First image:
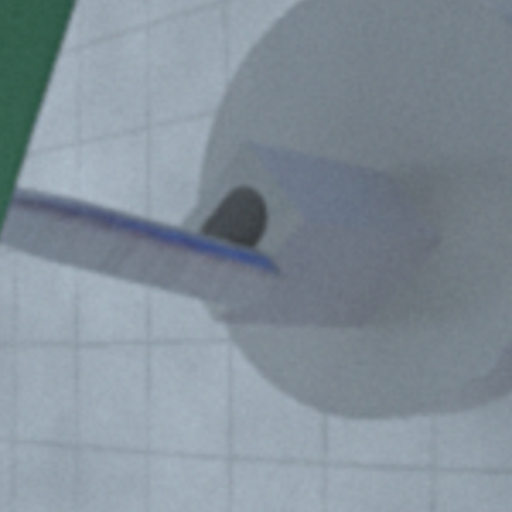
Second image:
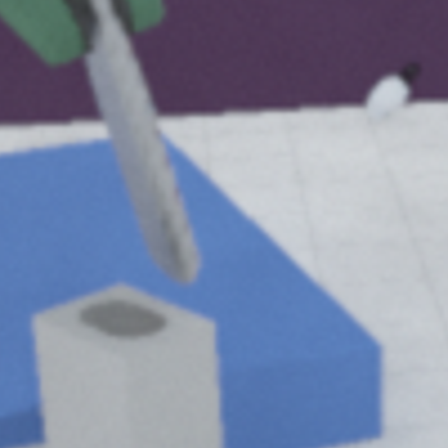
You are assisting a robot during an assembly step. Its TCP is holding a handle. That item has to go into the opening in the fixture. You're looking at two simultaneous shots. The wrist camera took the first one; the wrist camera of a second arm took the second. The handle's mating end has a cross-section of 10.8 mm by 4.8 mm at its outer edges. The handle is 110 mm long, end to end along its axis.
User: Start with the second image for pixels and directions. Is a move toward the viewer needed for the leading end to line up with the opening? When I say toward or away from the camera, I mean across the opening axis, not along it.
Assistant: yes
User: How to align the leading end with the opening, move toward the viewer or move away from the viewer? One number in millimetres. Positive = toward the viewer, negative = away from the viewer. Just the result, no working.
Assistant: 10.0
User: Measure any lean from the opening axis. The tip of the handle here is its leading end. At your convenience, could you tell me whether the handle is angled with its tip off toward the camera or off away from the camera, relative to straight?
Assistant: Away
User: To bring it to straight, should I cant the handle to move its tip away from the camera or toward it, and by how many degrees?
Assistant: Tip toward the camera, 15°
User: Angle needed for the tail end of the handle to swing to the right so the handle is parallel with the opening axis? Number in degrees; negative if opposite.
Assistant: 11
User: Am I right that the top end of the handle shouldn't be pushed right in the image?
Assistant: No
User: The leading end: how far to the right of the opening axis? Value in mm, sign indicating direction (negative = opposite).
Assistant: 9.9
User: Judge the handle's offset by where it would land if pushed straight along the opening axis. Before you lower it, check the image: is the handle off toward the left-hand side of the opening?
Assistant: No
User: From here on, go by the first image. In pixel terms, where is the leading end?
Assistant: (270, 285)
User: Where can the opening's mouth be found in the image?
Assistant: (231, 232)
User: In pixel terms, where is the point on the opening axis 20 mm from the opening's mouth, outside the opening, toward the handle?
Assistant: (143, 220)
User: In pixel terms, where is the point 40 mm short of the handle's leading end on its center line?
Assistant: (34, 222)
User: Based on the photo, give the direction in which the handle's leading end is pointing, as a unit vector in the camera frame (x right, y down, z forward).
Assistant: [0.89, 0.25, 0.38]
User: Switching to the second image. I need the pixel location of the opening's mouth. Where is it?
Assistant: (122, 318)
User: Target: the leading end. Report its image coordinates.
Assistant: (180, 275)
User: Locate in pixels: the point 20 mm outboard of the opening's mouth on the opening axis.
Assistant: (112, 201)
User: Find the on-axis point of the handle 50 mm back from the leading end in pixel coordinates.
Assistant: (97, 16)
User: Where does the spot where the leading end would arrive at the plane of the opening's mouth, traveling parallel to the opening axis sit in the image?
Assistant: (181, 290)
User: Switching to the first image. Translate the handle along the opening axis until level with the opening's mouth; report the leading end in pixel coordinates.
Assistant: (281, 286)
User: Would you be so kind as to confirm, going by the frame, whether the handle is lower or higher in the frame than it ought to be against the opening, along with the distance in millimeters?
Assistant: Lower, 7.8 mm
